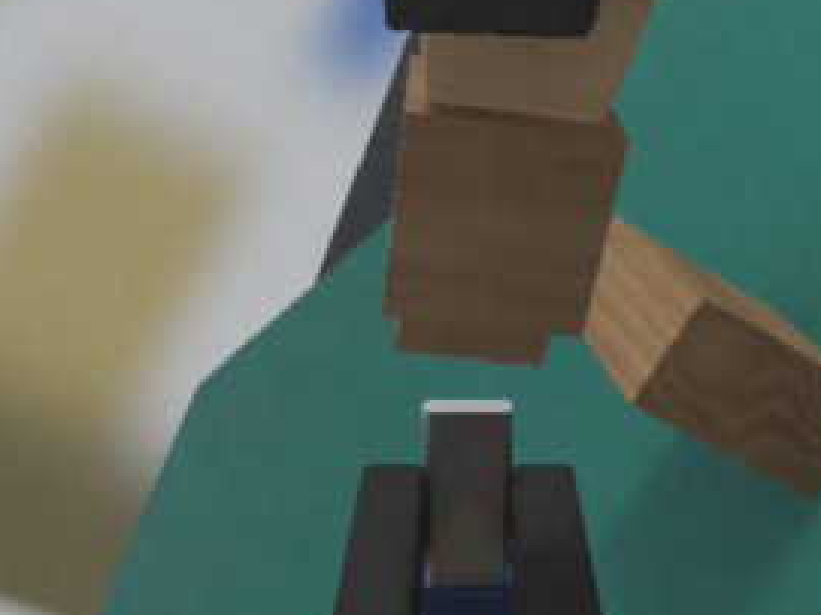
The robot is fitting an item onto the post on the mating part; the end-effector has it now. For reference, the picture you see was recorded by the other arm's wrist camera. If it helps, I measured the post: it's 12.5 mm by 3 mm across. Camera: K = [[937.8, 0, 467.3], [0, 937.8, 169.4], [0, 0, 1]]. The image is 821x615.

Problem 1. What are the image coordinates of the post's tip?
(467, 406)
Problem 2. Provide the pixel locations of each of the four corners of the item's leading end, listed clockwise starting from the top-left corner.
(395, 315), (537, 331), (544, 368), (392, 352)
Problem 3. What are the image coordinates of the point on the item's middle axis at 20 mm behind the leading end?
(494, 186)
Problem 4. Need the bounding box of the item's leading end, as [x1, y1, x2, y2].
[392, 315, 544, 368]
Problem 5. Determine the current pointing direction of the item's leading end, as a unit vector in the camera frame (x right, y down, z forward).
[-0.15, 0.92, 0.37]
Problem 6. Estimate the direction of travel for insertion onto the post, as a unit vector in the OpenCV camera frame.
[0.00, 0.93, 0.36]
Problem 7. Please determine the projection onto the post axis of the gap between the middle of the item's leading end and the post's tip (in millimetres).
19.5 mm
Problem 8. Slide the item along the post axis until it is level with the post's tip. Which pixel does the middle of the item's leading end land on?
(468, 476)
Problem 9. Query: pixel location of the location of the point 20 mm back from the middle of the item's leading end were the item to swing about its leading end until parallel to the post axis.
(468, 183)
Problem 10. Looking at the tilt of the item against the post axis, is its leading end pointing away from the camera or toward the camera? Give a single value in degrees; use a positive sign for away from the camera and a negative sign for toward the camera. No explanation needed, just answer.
1.0
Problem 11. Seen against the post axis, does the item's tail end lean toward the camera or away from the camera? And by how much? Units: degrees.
toward, 1.0°
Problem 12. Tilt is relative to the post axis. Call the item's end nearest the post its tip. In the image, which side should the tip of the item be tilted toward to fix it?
Right
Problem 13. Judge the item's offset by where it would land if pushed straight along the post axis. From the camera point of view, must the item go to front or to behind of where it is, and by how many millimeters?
To behind, 15.0 mm
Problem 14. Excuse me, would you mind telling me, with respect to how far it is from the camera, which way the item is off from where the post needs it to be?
Too near the camera
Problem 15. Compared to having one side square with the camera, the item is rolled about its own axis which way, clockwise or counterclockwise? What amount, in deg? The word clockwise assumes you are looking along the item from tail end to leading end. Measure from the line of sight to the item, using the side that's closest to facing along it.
counterclockwise, 7.0°
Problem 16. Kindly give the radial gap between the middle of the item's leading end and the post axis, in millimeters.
15.0 mm
